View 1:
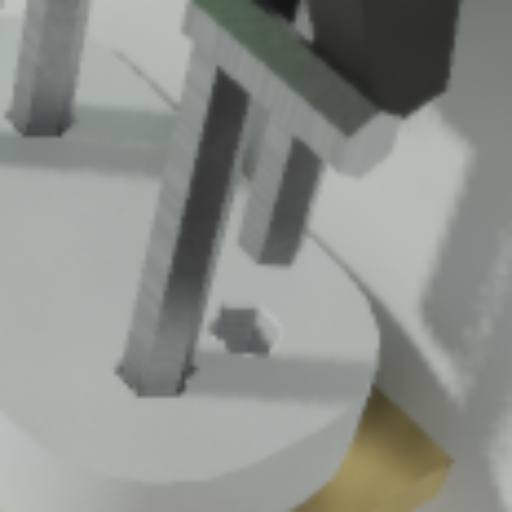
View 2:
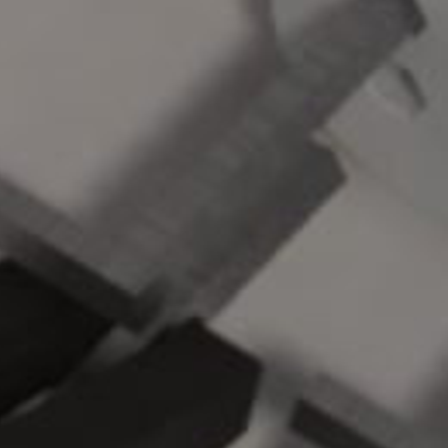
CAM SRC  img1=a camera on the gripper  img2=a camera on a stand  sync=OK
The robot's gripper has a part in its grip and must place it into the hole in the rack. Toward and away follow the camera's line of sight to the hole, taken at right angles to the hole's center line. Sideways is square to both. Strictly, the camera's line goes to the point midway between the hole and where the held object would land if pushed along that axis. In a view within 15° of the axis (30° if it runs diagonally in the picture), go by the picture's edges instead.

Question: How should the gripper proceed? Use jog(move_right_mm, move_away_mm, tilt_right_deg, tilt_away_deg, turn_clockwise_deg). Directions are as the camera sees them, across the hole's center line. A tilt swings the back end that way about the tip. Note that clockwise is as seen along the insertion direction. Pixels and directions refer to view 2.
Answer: jog(0.0, 0.0, 0, 0, 0)
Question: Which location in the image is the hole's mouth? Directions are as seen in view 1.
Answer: (246,328)
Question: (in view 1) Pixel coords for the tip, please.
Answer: (269,248)
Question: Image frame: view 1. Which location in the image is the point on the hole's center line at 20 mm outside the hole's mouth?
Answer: (302,127)
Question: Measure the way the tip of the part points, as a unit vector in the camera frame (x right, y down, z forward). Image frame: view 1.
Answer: [-0.27, 0.81, 0.53]
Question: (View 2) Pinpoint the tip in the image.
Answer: (321,159)
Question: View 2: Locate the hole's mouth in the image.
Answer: (392,86)
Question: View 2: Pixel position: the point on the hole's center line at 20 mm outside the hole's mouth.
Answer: (221,262)
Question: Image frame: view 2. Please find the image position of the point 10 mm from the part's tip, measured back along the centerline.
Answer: (235,248)
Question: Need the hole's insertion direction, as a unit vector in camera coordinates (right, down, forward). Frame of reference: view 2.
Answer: [0.58, -0.68, 0.45]
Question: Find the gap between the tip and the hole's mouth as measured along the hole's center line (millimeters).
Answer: 8
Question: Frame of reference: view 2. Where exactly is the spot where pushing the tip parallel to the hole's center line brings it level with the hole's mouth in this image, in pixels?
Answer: (392,86)
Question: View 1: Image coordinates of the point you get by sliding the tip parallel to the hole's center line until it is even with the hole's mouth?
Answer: (246,328)
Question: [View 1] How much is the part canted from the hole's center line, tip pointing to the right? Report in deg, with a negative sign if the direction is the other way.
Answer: -0.2
